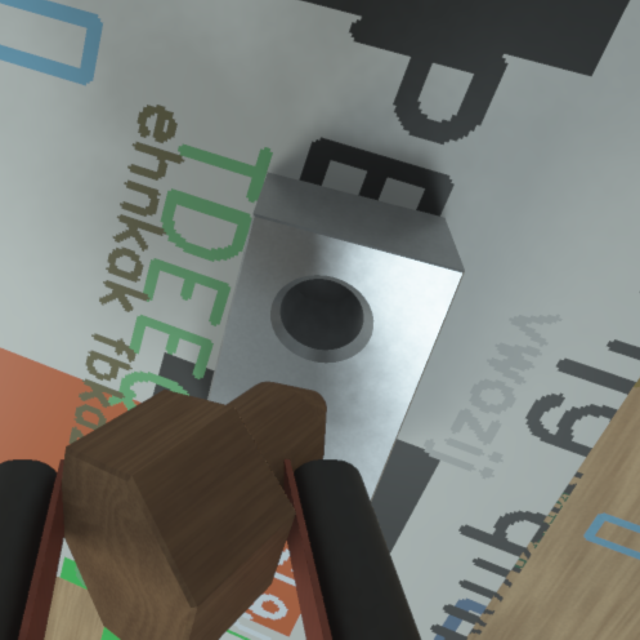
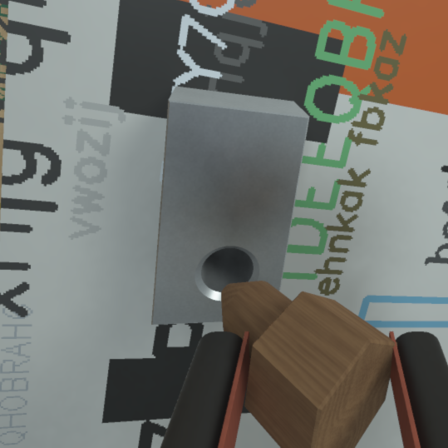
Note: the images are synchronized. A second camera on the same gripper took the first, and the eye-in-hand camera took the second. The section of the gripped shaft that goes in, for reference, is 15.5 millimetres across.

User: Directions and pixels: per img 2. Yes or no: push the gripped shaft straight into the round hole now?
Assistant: No. Tilt the gripped shaft's back end 31 degrees to the left and 3 degrees toward the viewer, pivoting on its tip. Shift the gripped shaft 6.0 mm away from the viewer. Then push it straight in.
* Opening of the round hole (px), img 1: (320, 320)
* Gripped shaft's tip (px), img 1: (315, 402)
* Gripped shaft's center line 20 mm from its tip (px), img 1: (239, 461)
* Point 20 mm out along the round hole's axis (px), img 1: (316, 387)
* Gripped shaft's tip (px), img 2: (228, 291)
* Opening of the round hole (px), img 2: (227, 274)
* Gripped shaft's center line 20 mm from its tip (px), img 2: (277, 334)
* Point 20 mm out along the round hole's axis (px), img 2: (231, 319)
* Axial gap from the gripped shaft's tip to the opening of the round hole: 16.3 mm
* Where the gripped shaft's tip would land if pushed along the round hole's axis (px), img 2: (226, 257)
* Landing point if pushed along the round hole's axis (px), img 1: (319, 346)

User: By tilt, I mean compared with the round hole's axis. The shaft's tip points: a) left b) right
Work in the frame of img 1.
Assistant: b

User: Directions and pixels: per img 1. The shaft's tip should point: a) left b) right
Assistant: a

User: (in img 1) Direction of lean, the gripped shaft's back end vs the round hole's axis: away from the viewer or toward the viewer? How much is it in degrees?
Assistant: 4 degrees toward

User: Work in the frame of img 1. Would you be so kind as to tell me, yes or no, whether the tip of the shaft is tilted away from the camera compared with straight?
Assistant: Yes
